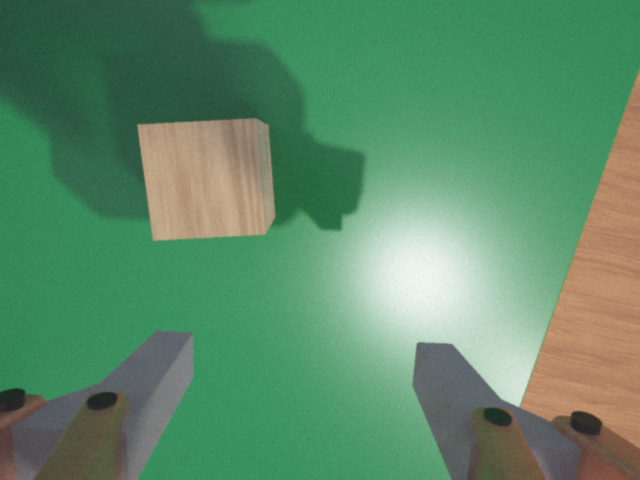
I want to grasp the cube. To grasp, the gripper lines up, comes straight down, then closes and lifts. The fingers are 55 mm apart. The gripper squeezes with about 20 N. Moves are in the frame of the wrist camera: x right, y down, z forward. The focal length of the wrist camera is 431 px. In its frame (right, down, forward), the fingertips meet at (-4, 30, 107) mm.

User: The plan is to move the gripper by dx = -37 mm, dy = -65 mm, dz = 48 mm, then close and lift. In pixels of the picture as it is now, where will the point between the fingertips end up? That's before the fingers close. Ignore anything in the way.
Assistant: (206, 142)

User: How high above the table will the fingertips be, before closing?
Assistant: 22 mm

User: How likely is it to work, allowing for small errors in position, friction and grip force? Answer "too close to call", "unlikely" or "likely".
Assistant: likely

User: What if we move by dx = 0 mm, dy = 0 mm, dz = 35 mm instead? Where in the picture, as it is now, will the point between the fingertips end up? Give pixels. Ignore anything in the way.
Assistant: (308, 330)

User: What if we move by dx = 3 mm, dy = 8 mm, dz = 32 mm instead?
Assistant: (316, 355)

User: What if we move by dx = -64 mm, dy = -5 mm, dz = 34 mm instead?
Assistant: (112, 315)
